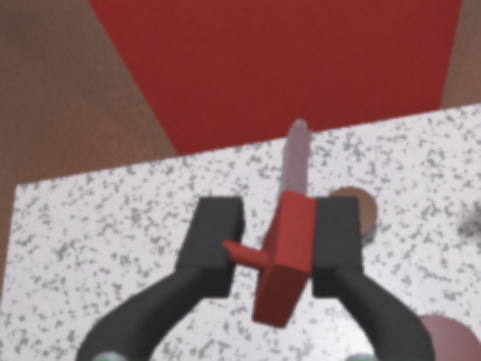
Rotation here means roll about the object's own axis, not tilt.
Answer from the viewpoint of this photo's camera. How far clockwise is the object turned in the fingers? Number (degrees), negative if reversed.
21
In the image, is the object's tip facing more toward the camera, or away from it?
away
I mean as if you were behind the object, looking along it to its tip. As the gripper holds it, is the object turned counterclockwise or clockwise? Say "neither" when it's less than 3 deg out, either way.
clockwise
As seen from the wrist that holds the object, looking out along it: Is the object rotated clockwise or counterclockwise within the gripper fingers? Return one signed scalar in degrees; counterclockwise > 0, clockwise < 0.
-21
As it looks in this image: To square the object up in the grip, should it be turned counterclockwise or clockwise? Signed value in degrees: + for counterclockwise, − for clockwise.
21
